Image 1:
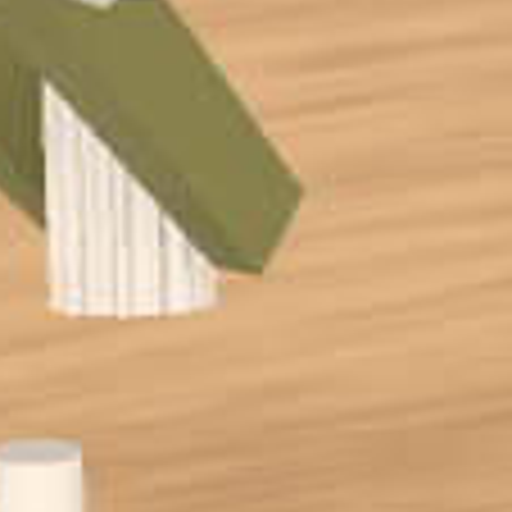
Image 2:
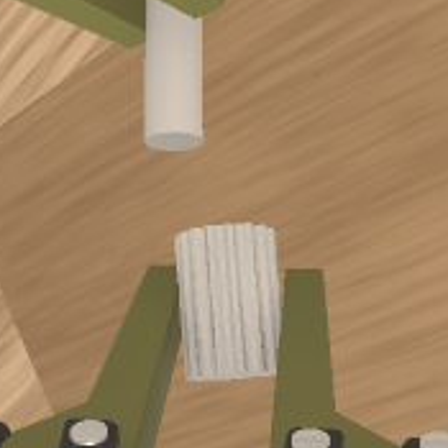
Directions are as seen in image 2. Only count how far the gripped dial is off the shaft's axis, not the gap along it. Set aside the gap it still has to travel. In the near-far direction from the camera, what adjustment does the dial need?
Move it nearer the camera.
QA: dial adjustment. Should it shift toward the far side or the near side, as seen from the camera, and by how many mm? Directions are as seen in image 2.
Near side, 19 mm
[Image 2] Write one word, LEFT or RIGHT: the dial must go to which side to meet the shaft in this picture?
LEFT
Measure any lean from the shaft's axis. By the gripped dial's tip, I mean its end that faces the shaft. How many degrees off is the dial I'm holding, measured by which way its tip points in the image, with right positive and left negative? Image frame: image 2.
-3°
